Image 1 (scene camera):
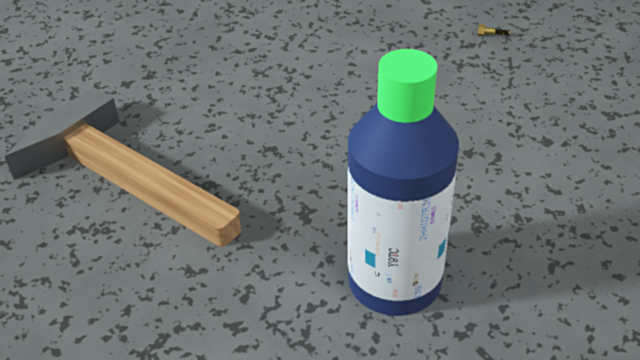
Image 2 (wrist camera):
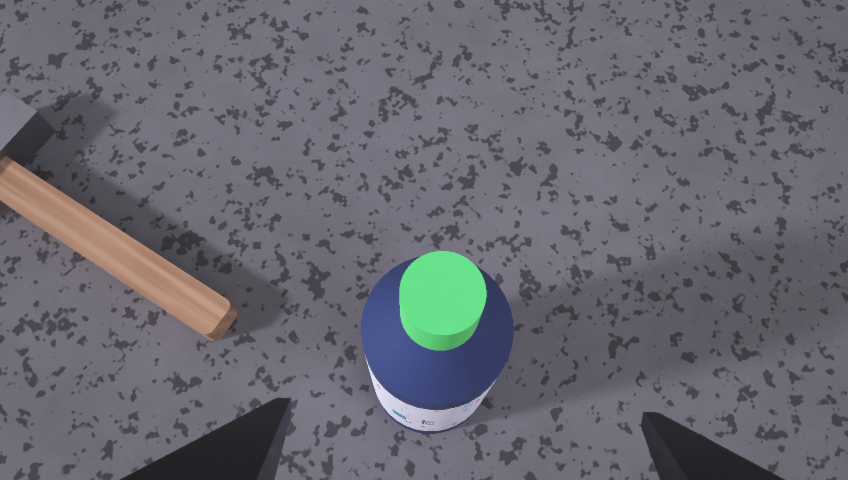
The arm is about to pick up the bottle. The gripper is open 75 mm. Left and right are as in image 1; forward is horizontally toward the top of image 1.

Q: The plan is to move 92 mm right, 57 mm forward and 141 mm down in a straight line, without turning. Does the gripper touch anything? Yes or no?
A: Yes
